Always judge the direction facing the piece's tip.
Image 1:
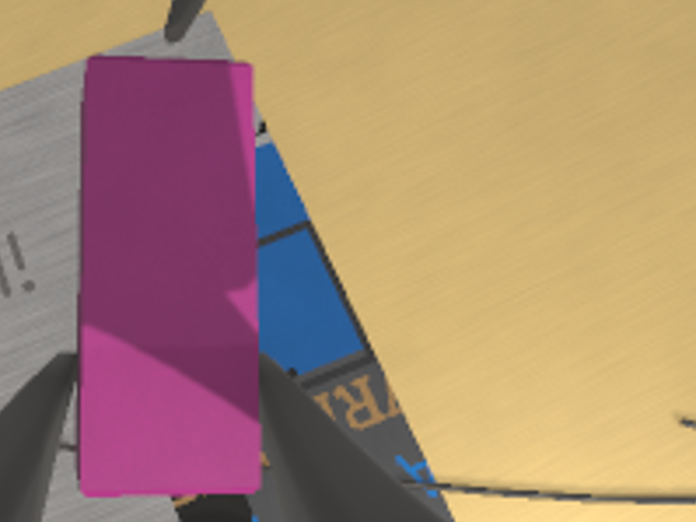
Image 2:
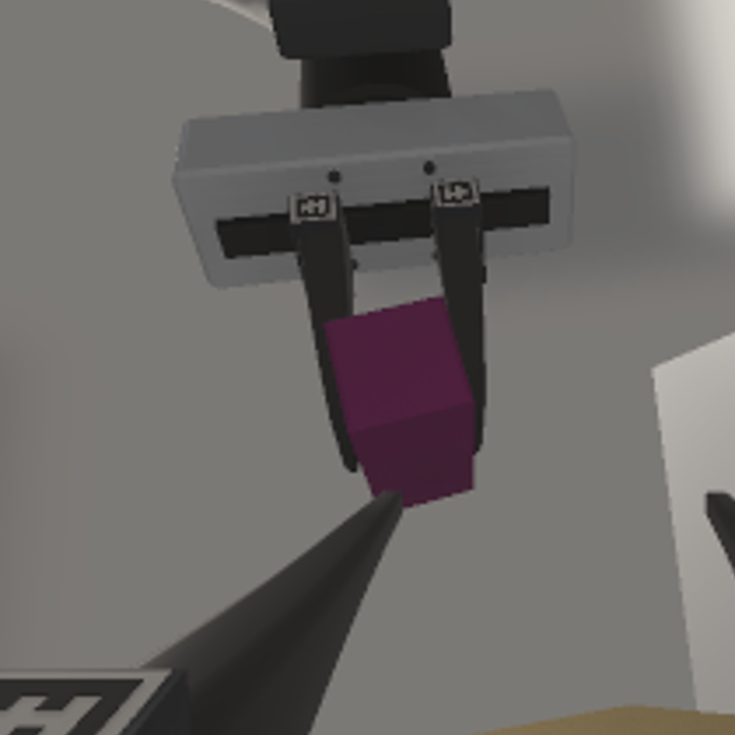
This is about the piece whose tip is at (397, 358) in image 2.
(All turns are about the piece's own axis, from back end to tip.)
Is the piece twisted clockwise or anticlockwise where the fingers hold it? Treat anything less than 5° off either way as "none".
anticlockwise

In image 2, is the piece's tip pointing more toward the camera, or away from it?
toward

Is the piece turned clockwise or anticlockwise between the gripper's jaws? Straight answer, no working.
anticlockwise
